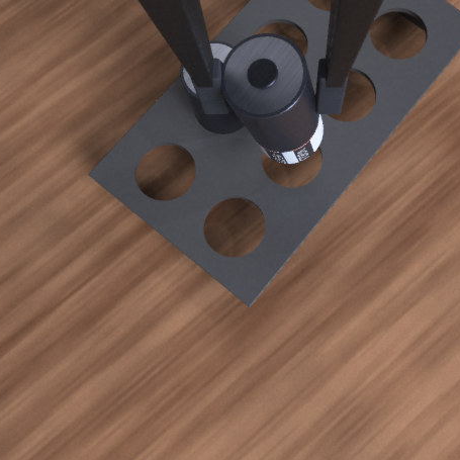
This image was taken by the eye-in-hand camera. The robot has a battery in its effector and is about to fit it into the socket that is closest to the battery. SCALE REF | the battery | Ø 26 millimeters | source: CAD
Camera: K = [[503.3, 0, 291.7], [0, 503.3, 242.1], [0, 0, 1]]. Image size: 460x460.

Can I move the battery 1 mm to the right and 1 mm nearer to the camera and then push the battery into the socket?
No. Tilt the battery's back end 9° to the right and 5° further from the camera, pivoting on its bottom. Then make that move, and slide it straight in.
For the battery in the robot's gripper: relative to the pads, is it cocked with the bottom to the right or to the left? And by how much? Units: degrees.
9° right
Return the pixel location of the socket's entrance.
(291, 158)
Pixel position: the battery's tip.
(289, 131)
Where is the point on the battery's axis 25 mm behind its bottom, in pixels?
(278, 107)
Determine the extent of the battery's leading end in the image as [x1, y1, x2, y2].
[257, 99, 323, 163]
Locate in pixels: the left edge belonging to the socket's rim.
(261, 158)
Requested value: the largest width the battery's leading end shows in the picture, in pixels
67
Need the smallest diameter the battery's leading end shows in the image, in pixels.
63
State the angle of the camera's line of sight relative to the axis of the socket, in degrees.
21
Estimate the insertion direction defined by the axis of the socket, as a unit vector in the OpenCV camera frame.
[0.00, 0.20, 0.98]
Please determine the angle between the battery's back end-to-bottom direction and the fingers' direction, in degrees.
10
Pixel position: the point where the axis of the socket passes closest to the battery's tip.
(291, 134)
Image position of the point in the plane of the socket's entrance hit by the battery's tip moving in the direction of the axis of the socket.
(290, 155)
